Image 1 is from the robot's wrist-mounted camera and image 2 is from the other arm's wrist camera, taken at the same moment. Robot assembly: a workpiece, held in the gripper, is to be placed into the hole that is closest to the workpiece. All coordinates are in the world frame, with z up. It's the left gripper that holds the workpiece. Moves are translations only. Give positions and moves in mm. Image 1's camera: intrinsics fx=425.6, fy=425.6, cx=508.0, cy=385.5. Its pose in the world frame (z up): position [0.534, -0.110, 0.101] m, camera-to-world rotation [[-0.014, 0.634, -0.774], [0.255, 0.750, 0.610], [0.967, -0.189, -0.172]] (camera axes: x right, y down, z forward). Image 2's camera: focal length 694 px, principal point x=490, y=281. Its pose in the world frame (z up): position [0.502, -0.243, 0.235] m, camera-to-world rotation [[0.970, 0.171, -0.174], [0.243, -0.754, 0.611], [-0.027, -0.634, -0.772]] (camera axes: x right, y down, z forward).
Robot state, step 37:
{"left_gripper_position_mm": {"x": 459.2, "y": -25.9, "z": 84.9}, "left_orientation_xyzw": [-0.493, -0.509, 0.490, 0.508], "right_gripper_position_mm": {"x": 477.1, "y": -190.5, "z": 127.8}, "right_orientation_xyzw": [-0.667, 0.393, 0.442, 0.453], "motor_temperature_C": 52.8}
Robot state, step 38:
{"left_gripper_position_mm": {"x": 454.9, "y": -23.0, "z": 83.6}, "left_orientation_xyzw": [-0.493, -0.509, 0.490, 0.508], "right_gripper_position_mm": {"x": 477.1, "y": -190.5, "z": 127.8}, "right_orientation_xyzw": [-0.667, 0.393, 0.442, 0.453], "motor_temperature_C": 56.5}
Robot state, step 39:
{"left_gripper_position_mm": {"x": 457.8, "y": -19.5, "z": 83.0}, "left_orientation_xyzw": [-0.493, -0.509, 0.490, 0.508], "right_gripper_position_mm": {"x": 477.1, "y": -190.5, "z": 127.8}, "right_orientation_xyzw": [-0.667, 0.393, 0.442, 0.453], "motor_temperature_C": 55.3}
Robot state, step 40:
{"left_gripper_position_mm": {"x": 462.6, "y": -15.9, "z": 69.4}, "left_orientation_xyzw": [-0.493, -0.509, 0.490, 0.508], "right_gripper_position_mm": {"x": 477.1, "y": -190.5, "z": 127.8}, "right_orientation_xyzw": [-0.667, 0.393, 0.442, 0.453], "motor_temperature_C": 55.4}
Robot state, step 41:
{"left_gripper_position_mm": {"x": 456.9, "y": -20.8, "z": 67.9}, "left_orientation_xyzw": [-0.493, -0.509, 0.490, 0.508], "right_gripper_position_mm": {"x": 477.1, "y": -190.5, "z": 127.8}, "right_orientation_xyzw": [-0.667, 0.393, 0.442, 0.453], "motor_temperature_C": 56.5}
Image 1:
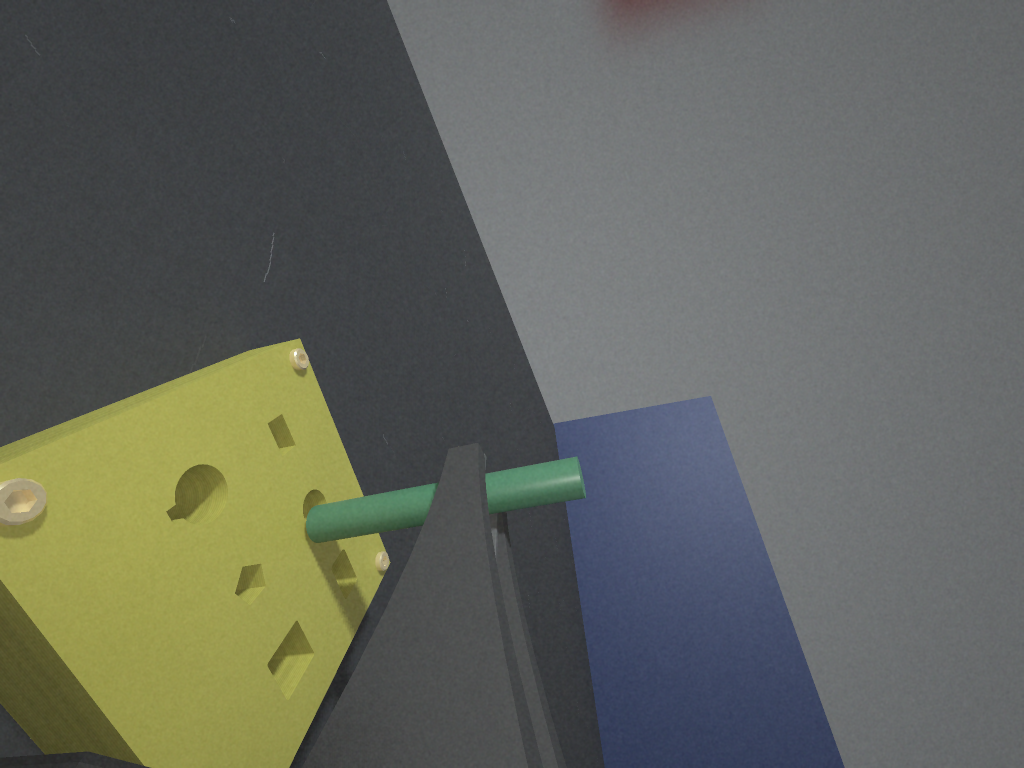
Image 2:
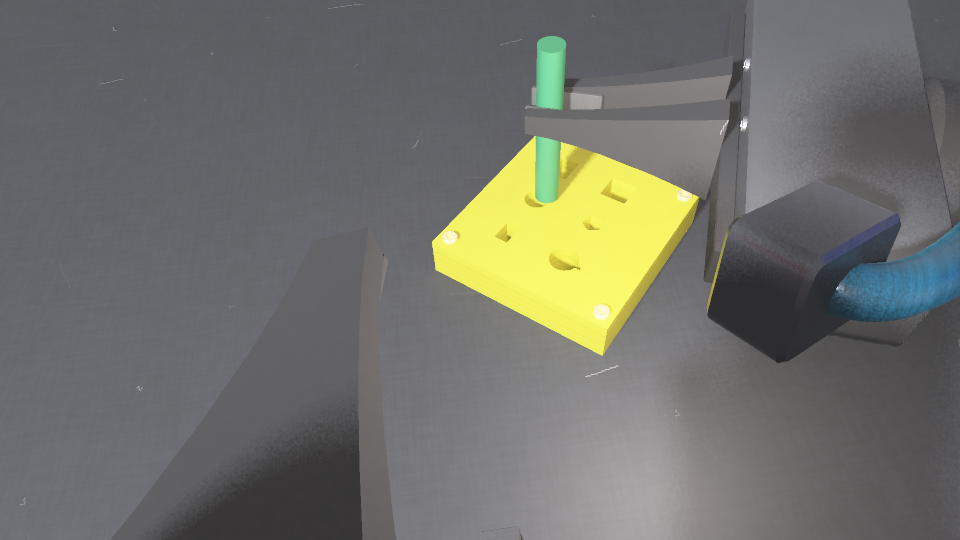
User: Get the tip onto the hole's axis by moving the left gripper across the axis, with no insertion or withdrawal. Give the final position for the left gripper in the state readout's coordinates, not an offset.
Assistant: {"x": 452.9, "y": -23.0, "z": 67.9}
